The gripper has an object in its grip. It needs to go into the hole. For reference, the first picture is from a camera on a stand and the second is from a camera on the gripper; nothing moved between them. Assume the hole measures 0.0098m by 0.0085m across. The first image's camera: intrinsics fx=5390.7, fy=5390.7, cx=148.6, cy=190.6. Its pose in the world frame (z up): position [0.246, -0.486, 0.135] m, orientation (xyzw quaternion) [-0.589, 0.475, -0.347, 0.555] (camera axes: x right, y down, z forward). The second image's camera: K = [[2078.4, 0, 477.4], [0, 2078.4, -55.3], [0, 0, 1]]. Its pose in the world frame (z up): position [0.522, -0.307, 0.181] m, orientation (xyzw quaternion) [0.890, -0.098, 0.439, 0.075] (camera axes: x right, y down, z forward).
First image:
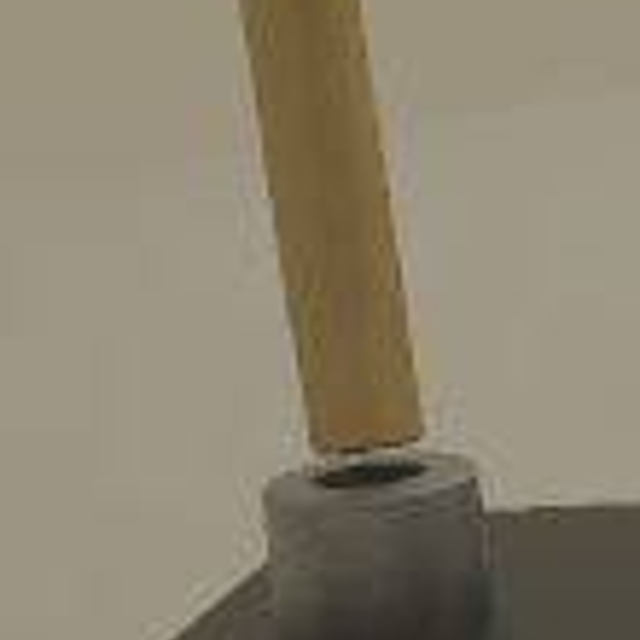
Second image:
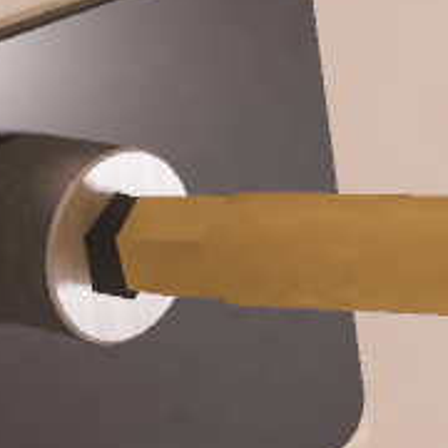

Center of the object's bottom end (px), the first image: (368, 449)
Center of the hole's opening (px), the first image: (369, 474)
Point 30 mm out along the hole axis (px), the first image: (324, 89)
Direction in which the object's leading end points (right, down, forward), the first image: [0.15, 0.99, 0.01]
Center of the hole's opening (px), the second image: (125, 246)
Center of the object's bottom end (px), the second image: (146, 245)
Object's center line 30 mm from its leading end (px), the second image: (445, 255)
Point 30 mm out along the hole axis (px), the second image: (399, 299)
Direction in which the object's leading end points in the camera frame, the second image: [-0.85, 0.05, 0.53]
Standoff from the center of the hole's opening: 1.8 mm
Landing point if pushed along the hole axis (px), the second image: (131, 242)
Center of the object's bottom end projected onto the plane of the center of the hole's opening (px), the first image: (371, 472)

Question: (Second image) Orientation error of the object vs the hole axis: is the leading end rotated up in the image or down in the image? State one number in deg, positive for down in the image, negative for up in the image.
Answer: 7

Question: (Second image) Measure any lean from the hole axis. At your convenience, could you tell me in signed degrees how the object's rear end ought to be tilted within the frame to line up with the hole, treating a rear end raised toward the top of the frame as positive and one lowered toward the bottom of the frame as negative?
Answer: -7°

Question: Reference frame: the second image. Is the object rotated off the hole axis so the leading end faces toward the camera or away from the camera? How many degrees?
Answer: Toward, 4 degrees

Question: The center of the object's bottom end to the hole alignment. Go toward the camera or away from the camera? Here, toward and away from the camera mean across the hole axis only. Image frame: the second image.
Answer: Toward

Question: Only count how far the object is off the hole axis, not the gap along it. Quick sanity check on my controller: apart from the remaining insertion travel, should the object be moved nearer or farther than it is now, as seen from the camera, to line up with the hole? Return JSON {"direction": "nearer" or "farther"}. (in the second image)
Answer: {"direction": "nearer"}
